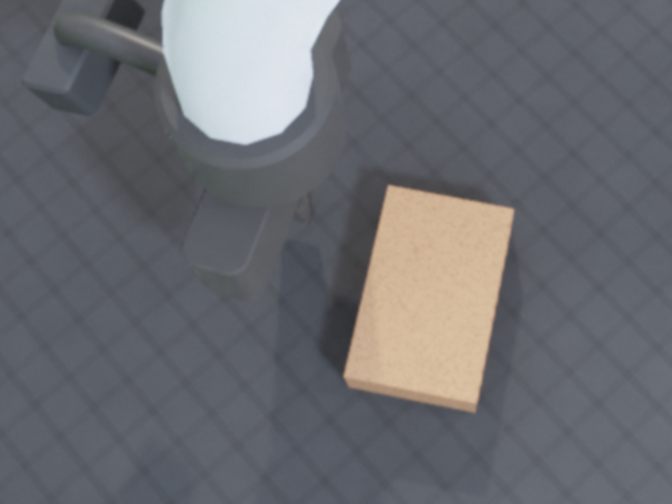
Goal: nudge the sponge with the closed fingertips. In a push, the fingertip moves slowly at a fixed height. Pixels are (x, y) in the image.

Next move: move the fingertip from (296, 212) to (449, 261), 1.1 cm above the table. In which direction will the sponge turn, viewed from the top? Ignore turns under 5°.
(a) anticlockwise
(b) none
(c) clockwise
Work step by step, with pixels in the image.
In the image, it goes mostly right.
The center of mass is at (431, 297).
The push's line passes above the center of mass.
Pushing right, above the center of mass, turns it clockwise.
Answer: c
